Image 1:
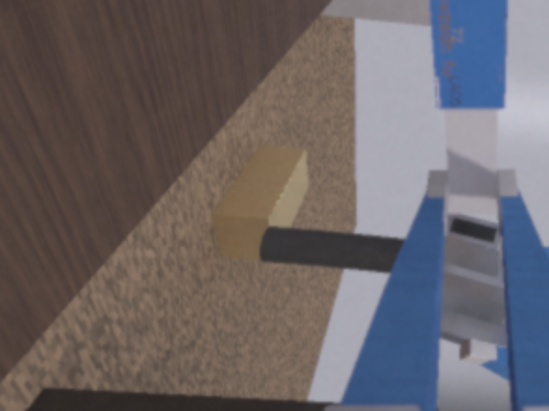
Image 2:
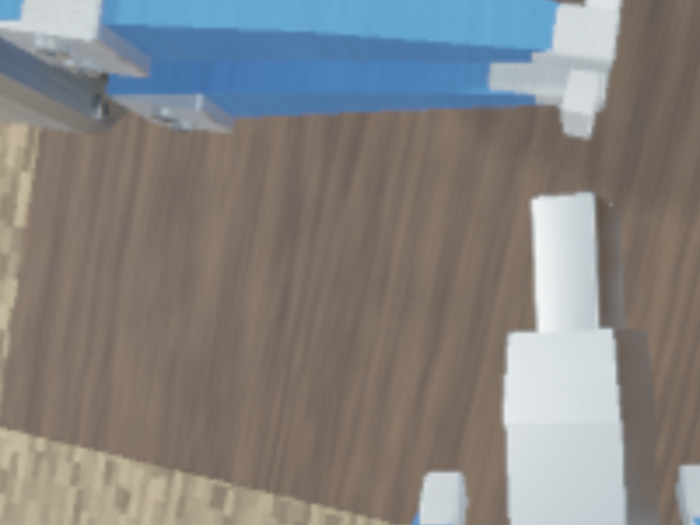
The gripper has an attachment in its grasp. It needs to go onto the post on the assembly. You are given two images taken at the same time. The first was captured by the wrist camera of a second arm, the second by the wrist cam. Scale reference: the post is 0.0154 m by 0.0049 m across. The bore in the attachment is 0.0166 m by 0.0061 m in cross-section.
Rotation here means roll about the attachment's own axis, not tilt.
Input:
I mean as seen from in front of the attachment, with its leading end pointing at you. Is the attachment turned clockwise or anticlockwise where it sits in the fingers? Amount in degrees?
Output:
14.9° clockwise
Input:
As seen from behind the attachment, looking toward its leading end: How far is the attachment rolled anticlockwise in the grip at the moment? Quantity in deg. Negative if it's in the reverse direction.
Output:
14.9
